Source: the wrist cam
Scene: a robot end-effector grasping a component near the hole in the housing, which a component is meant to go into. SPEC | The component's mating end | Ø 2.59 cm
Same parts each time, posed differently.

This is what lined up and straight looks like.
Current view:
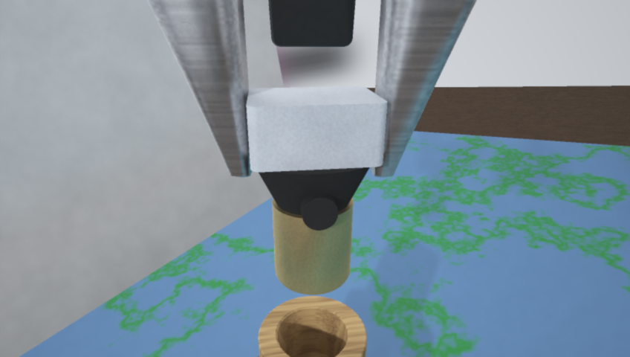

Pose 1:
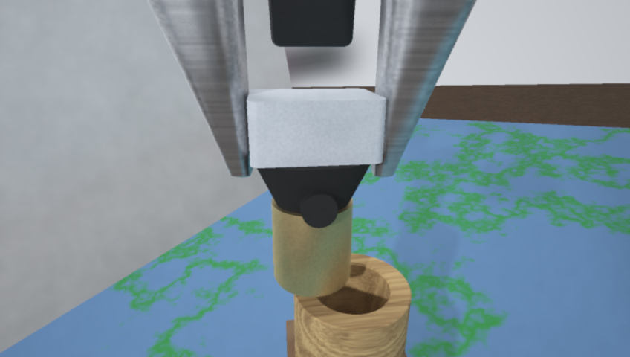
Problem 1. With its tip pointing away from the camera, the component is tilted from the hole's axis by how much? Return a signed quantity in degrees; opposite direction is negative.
-3
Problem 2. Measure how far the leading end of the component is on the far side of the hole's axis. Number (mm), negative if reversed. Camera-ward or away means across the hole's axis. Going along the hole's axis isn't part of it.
-1
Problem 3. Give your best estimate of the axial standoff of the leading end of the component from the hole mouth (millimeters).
5
